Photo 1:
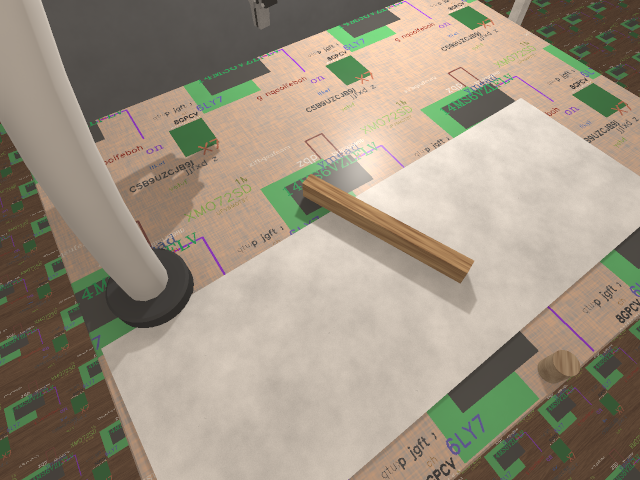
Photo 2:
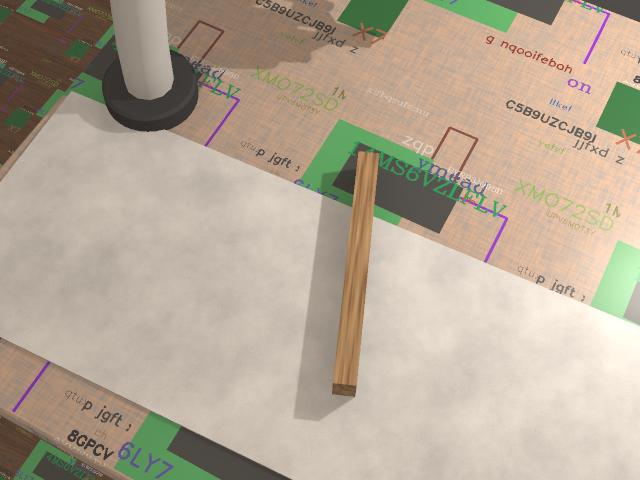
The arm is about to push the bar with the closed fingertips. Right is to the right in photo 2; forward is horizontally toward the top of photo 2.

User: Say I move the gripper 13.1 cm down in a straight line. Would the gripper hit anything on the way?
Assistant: Yes.
